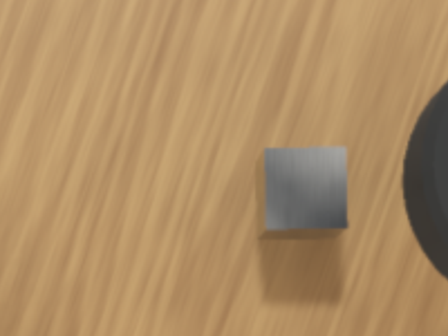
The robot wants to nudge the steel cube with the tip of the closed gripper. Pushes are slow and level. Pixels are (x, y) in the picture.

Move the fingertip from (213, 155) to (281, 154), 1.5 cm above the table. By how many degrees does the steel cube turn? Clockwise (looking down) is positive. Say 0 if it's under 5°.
21
